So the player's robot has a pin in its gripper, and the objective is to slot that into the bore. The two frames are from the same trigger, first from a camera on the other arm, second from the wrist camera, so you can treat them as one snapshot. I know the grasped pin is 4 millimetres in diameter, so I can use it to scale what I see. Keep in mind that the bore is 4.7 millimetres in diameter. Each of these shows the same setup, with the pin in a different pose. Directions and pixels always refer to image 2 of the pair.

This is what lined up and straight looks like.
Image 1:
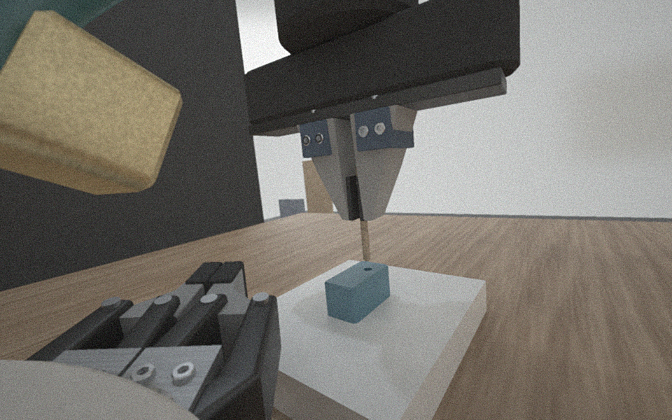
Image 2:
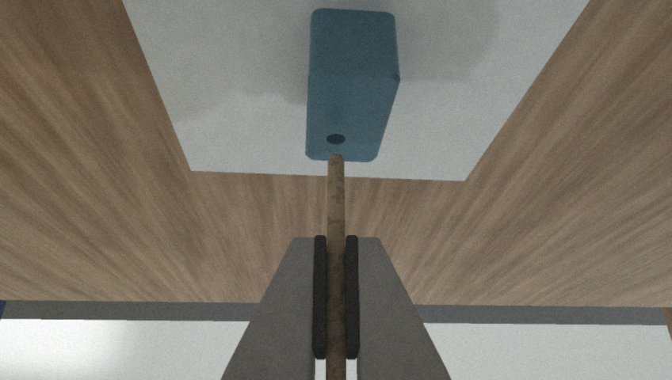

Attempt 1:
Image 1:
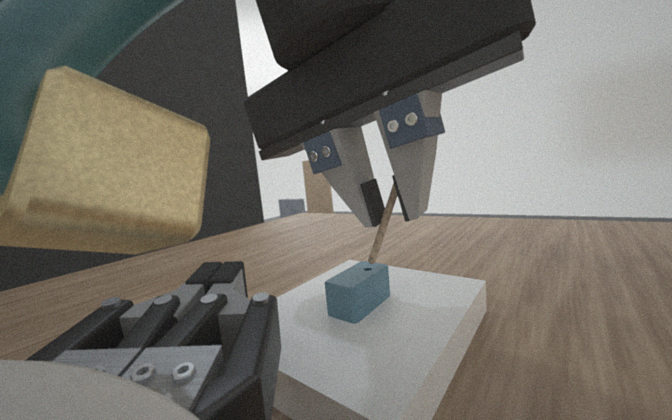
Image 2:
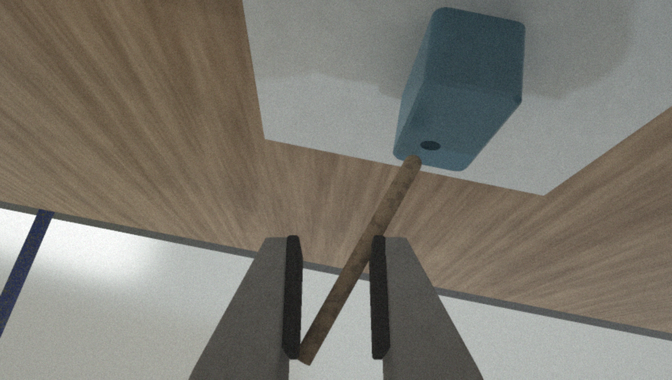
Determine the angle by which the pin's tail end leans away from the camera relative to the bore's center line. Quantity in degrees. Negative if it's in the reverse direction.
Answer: 8

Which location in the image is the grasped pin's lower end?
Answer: [417, 156]

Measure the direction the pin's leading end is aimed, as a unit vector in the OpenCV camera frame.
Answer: [0.50, -0.85, 0.15]
